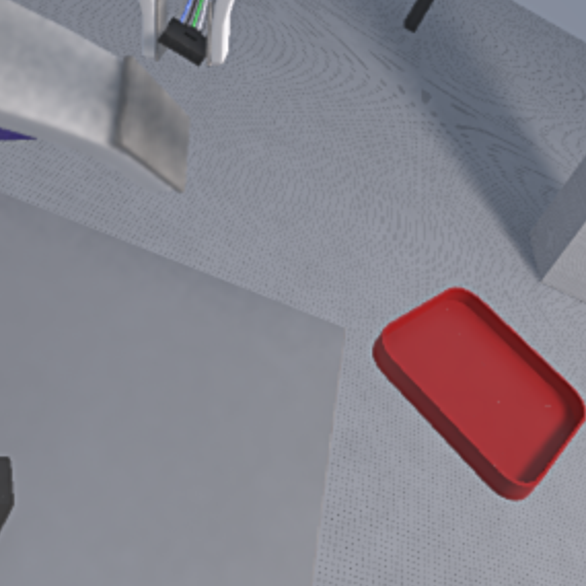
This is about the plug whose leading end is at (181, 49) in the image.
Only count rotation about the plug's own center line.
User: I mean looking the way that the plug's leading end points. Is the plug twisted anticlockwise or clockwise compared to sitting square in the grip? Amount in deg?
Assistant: anticlockwise, 29°
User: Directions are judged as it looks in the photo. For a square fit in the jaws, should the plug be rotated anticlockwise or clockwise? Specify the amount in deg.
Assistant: anticlockwise, 29°
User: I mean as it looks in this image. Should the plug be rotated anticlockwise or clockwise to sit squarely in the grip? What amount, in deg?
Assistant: anticlockwise, 29°
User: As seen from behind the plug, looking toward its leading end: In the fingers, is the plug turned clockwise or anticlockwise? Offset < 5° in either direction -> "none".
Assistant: anticlockwise
